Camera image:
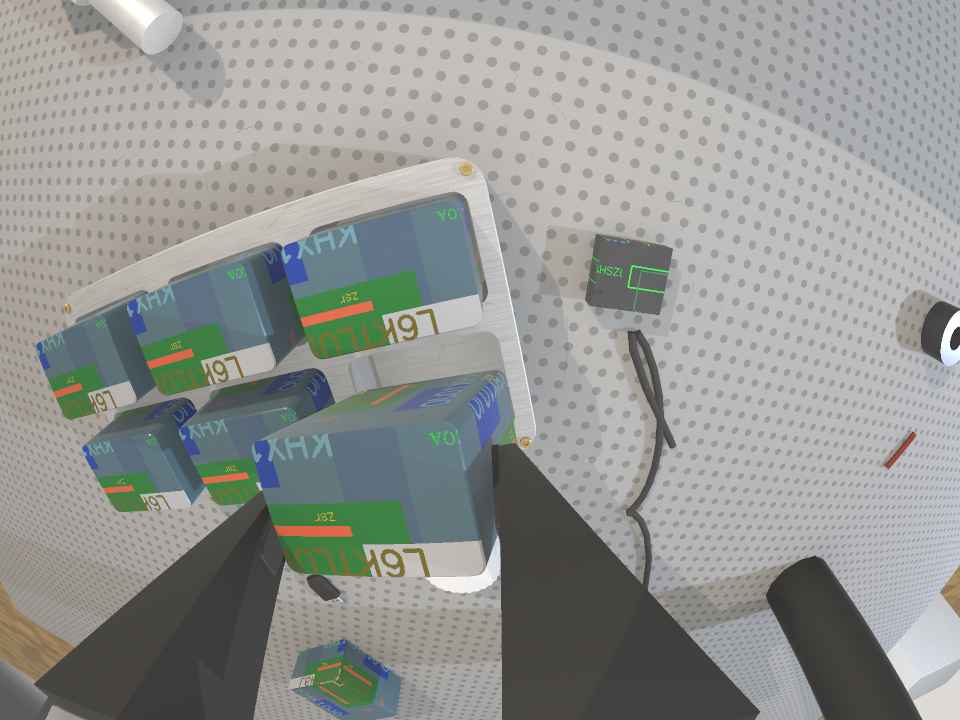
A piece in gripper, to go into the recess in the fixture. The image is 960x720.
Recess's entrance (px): (431, 394)
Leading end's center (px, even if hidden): (437, 432)
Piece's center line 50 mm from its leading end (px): (383, 485)
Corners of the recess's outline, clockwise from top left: (344, 360), (496, 328), (517, 426), (376, 451)
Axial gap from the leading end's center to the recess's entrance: 19.6 mm
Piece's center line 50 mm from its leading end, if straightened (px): (422, 524)
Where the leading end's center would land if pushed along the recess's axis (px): (441, 407)

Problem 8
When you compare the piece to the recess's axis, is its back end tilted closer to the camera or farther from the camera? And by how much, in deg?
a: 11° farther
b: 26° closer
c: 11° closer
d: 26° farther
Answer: c

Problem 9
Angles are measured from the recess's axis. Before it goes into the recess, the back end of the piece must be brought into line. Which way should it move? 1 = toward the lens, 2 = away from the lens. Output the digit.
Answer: 2

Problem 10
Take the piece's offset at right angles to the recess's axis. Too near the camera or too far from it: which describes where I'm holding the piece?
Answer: Too far from it.

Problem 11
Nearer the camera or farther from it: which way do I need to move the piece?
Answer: Nearer the camera.

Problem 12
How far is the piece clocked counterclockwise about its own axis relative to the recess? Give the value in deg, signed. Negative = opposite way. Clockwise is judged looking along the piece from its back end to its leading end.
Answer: 0

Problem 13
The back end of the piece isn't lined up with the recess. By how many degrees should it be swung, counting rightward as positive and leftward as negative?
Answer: +14°

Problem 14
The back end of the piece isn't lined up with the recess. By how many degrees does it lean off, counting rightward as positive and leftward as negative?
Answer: -14°

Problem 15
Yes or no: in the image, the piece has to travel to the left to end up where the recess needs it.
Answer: Yes

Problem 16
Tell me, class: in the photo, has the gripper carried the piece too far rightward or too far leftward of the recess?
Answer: It has carried it too far rightward.
